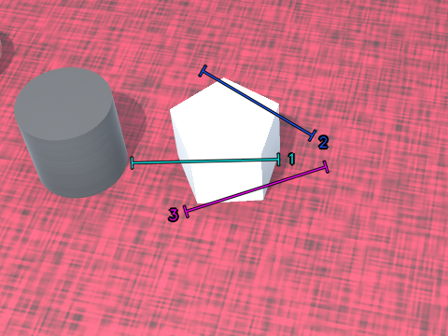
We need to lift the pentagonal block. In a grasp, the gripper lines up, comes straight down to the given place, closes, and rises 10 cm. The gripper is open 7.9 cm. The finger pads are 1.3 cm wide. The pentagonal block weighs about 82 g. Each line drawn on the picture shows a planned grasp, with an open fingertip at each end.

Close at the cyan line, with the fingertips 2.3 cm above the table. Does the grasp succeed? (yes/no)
yes
